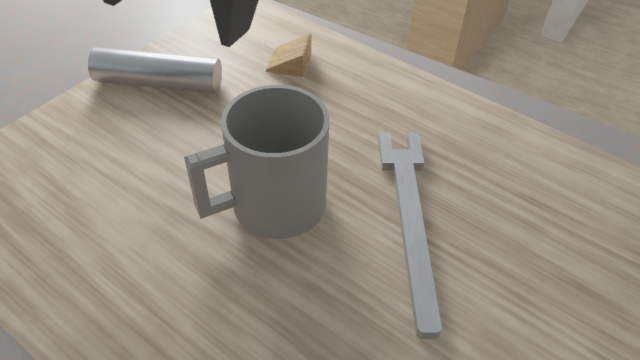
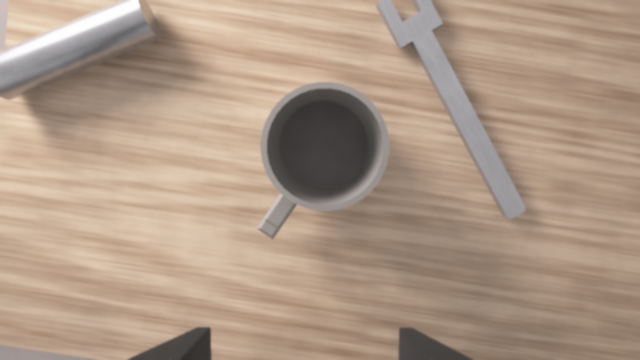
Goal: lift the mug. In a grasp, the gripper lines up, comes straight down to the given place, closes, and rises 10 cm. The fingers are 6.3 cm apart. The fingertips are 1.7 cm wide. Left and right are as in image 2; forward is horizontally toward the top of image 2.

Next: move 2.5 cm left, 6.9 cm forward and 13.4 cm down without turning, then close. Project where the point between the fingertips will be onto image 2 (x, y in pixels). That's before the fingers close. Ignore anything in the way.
(270, 141)

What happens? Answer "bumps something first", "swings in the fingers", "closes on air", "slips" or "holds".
holds

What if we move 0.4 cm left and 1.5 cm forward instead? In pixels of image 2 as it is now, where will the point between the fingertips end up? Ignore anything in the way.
(293, 305)

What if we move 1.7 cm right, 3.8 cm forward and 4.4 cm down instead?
(348, 215)

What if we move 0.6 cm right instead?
(322, 349)

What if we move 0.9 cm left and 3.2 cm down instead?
(286, 312)
